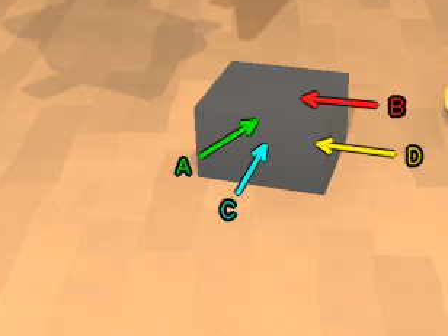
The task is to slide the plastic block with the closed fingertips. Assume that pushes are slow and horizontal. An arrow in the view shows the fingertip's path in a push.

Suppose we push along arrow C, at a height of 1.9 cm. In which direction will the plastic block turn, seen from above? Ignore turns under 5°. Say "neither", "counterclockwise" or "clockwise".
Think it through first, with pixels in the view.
The push goes from (237, 192) to (264, 146).
In the view, it goes mostly up.
The center of mass is at (275, 123).
The push's line passes through the center of mass.
Pushing up, through the center of mass, slides it with almost no turn.
Answer: neither
